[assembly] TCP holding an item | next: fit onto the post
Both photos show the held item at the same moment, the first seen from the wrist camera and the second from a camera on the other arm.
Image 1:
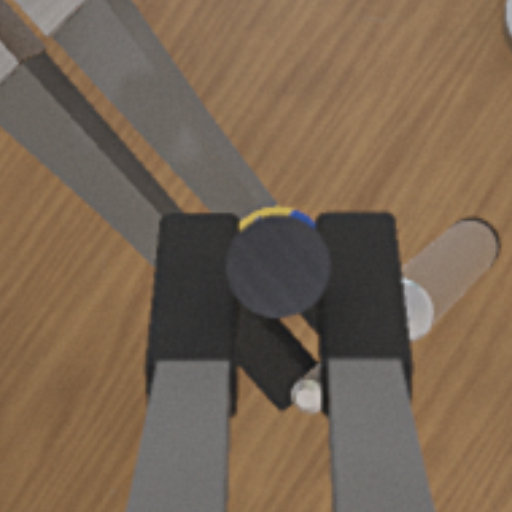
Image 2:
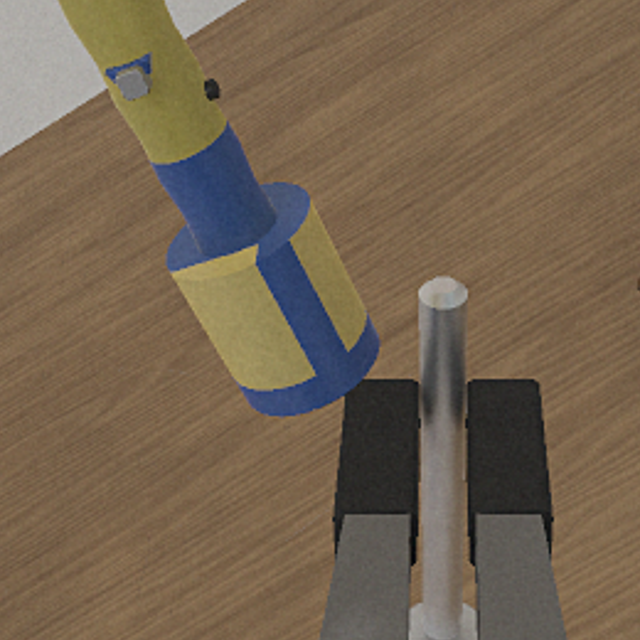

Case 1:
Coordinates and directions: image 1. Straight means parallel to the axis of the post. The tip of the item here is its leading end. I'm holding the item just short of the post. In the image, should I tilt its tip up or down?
Up
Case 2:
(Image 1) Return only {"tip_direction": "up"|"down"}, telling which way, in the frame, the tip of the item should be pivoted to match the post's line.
{"tip_direction": "up"}
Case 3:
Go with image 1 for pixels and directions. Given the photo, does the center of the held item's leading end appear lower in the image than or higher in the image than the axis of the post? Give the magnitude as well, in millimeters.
Higher, 22 mm
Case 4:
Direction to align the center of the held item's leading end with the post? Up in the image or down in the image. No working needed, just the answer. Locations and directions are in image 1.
Down
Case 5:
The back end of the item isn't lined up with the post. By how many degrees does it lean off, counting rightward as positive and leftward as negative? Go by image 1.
+17.7°
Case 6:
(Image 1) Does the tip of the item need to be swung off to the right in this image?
Yes.
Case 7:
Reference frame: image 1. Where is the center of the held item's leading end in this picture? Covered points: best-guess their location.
(277, 257)
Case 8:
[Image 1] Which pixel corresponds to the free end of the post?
(305, 398)
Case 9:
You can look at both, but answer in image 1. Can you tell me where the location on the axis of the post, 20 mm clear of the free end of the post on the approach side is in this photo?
(263, 437)
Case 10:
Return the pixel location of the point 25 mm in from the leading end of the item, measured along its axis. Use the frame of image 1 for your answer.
(277, 259)
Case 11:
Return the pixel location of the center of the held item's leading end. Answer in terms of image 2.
(313, 367)
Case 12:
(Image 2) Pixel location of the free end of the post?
(443, 284)
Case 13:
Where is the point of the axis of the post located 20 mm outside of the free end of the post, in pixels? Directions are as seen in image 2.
(443, 124)
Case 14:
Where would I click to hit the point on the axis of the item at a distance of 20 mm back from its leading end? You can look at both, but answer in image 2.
(220, 198)
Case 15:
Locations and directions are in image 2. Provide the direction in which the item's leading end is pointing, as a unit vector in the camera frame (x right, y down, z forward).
[0.35, 0.72, 0.61]
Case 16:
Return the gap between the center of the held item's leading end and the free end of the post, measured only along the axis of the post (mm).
5 mm
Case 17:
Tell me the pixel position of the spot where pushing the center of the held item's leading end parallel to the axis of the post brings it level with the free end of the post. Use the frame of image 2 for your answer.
(316, 404)
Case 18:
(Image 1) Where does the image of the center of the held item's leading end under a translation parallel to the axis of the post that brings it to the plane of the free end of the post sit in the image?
(287, 251)
